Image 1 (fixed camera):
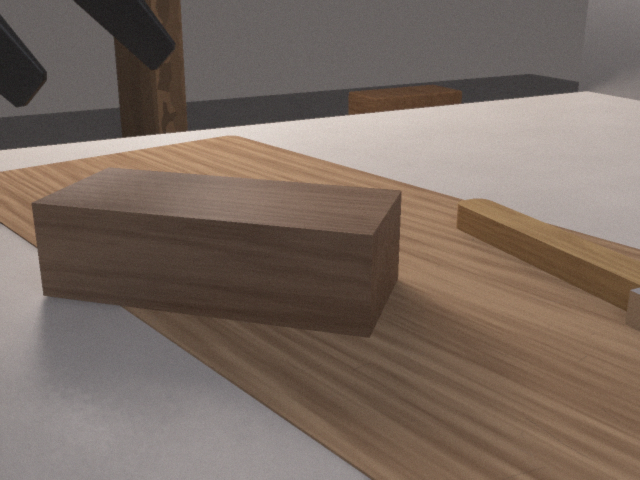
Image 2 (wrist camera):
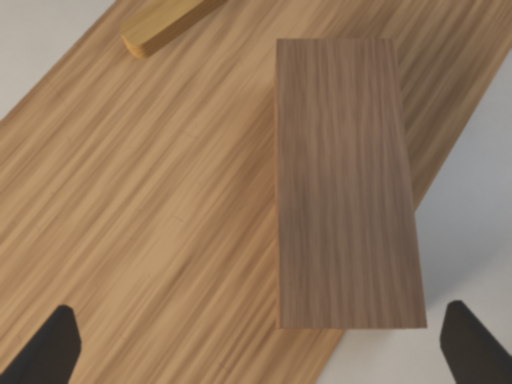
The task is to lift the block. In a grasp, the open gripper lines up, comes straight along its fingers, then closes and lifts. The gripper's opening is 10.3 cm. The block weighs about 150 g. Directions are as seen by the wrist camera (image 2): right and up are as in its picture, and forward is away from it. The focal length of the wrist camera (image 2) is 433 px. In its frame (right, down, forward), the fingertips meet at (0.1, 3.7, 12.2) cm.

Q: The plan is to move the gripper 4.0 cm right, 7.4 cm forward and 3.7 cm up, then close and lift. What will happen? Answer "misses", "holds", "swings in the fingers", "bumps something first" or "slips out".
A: holds

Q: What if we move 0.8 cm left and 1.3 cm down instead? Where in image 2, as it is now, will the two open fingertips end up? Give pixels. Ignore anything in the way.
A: (47, 372) and (413, 367)

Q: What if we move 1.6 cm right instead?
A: (133, 325) and (499, 321)

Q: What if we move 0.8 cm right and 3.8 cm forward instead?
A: (142, 293) and (421, 289)

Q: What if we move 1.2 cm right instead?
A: (121, 325) and (487, 321)

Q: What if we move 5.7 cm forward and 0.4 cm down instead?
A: (134, 293) and (383, 290)

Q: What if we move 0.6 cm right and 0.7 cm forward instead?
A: (108, 318) and (453, 314)
